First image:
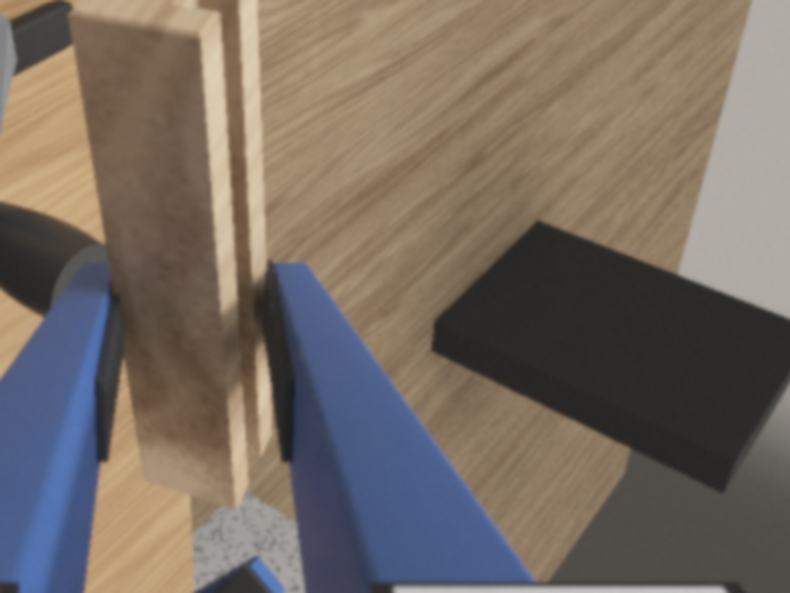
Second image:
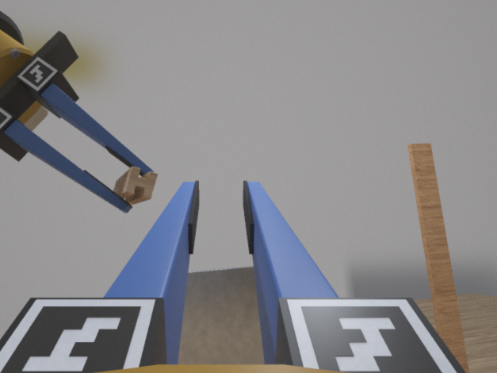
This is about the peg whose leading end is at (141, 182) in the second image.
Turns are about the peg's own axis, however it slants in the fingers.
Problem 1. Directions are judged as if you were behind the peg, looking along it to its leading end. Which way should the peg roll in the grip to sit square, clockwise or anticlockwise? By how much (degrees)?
Anticlockwise, 23 degrees
